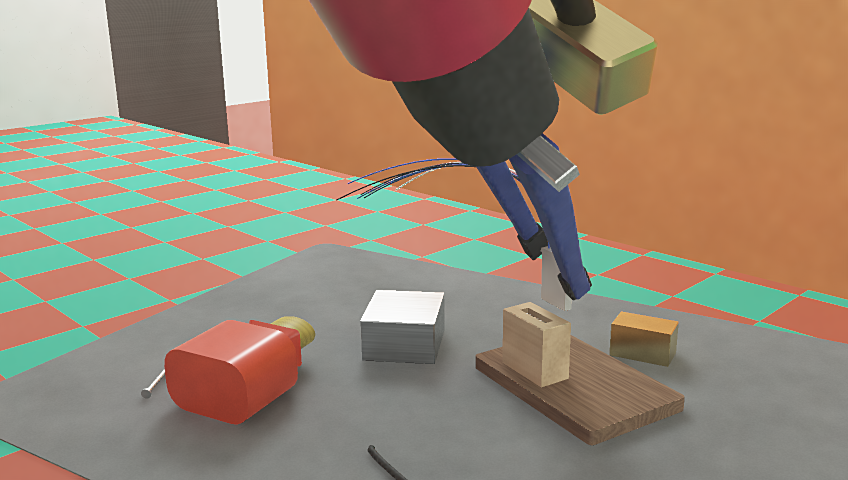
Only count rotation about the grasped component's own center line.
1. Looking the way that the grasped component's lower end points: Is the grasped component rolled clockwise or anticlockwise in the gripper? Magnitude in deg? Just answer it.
6 degrees clockwise

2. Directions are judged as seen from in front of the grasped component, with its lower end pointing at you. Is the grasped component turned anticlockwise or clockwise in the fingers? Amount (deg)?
6 degrees anticlockwise

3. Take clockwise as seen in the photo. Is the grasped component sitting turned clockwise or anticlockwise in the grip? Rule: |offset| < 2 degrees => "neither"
Clockwise

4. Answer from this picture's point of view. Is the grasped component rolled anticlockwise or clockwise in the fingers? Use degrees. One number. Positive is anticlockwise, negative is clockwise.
-6
